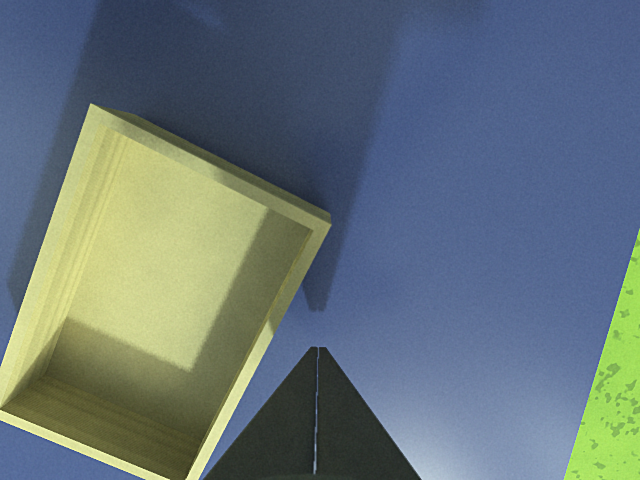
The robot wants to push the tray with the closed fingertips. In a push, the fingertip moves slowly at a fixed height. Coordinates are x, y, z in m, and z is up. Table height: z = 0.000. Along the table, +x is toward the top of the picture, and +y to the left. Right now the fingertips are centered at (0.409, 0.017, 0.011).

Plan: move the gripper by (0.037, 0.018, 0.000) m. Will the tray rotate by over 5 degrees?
Yes.

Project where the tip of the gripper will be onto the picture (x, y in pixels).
(266, 261)

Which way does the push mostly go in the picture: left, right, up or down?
up

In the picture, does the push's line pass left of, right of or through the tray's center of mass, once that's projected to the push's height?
Right of it

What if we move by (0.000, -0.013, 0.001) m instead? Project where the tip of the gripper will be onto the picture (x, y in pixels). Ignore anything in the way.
(352, 359)

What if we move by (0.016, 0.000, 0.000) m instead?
(317, 318)
